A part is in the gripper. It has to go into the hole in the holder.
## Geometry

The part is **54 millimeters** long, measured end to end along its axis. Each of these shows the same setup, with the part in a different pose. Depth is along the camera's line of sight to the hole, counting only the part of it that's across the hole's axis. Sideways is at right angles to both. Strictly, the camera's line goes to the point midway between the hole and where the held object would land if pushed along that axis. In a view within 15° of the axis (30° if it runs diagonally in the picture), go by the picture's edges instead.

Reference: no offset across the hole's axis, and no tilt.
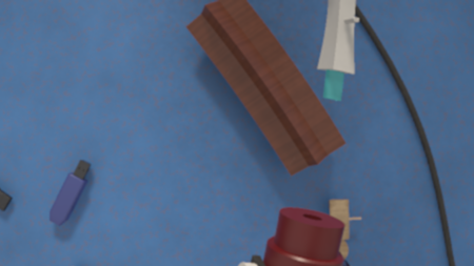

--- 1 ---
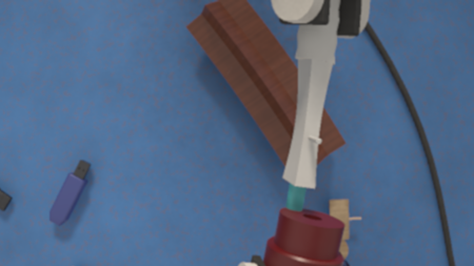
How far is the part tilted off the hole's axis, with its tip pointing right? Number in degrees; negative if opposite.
0

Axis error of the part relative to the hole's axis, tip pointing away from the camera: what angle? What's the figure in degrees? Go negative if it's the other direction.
0

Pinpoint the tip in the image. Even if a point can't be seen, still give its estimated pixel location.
(293,208)

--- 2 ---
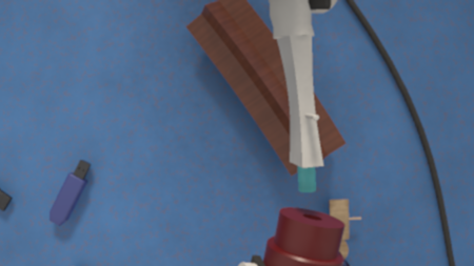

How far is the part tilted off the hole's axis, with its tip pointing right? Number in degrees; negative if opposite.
12

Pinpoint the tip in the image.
(307,190)

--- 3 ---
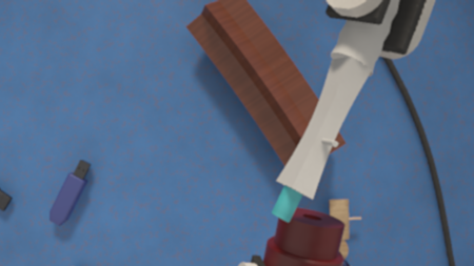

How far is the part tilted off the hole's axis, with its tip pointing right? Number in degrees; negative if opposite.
-16

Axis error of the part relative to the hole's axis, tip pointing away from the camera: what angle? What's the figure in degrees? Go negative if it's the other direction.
-12

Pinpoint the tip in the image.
(280,217)

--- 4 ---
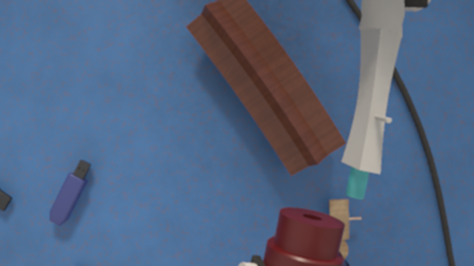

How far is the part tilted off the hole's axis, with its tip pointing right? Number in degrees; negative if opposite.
-1

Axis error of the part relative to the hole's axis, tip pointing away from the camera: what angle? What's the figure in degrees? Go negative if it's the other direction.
0

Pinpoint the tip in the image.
(354,196)

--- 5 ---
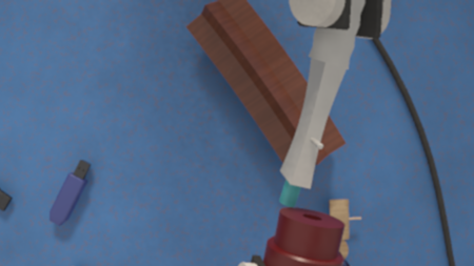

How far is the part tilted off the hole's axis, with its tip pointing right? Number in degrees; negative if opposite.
-8

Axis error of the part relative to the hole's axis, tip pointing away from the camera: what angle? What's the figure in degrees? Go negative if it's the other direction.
7

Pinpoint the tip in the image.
(287,203)

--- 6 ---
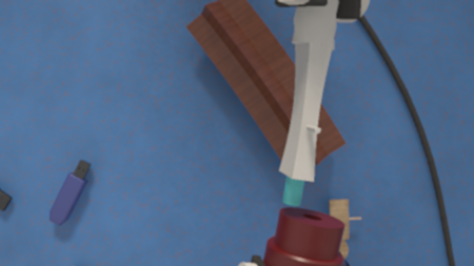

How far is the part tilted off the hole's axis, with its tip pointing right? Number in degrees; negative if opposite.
0

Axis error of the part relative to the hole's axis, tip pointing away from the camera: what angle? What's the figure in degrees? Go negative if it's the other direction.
0

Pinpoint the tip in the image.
(291,203)

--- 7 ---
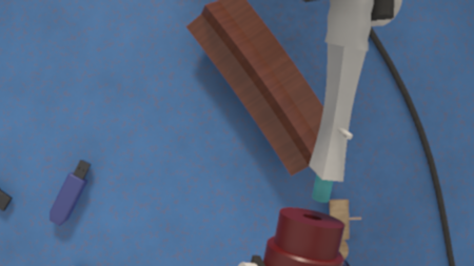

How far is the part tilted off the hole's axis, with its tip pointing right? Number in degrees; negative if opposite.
-1

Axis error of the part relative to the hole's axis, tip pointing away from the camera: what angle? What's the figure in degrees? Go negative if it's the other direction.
10

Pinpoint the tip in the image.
(320,199)
